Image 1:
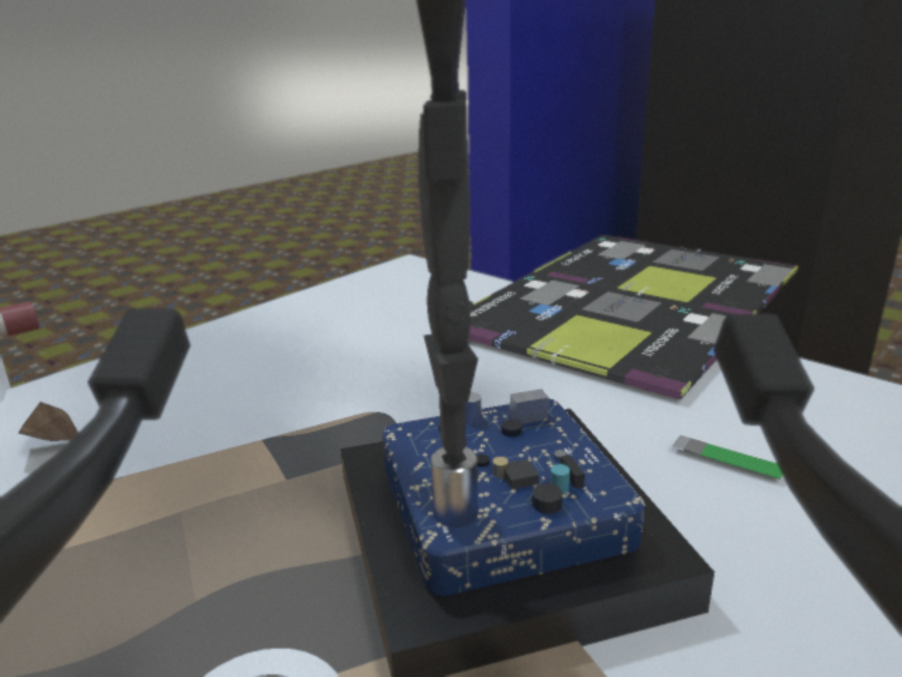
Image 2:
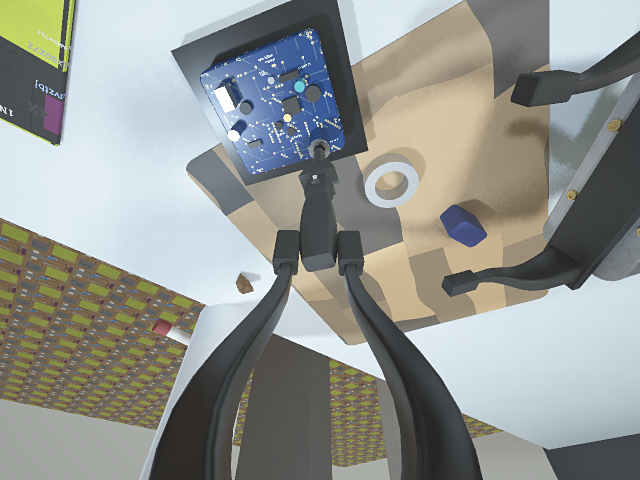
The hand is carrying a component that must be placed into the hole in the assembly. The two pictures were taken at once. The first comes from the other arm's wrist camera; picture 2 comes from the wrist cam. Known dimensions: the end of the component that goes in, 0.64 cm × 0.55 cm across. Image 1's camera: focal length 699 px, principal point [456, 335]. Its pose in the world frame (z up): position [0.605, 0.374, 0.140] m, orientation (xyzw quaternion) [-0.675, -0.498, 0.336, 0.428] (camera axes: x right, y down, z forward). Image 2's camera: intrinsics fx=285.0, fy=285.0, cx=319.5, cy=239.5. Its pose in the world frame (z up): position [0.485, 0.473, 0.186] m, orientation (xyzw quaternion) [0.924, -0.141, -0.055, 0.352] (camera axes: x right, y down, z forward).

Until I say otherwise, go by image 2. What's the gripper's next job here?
It's lined up and straight, so guide it straight in.
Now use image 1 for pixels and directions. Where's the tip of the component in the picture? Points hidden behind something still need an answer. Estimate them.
[453, 450]
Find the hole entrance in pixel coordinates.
[454, 457]
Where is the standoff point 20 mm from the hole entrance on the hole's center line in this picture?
[451, 386]
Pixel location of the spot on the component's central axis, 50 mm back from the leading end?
[446, 255]
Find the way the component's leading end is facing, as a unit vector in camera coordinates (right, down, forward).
[0.03, 0.91, 0.41]
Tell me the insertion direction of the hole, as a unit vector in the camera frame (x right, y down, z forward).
[0.03, 0.91, 0.41]
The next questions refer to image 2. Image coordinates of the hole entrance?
[319, 150]
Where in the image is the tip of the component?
[319, 151]
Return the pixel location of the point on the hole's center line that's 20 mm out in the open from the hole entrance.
[319, 168]
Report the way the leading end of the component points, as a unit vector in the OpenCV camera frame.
[0.00, -0.67, 0.74]
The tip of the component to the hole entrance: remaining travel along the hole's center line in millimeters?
2.0 mm
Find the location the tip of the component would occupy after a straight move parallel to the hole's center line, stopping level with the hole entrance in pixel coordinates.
[319, 150]
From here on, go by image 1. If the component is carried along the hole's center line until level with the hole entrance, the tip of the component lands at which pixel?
[454, 457]
